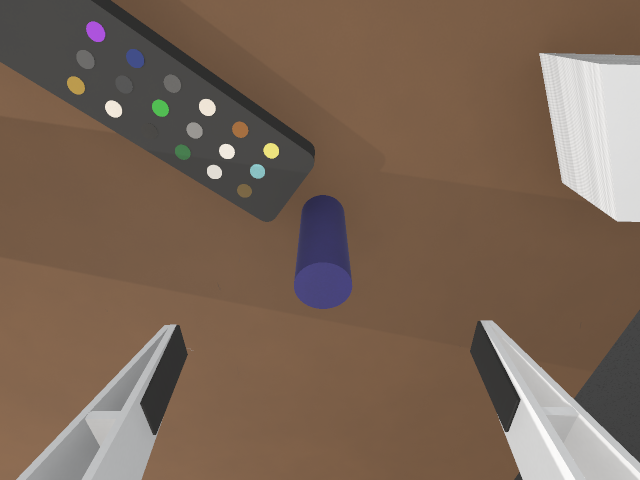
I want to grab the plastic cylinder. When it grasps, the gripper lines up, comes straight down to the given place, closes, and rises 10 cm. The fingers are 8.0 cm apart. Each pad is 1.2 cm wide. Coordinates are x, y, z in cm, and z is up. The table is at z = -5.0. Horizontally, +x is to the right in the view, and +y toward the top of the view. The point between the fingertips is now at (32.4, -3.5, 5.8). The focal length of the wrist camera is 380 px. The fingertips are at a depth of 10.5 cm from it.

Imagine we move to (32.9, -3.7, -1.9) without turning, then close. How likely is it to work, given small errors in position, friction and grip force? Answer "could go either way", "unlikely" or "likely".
could go either way
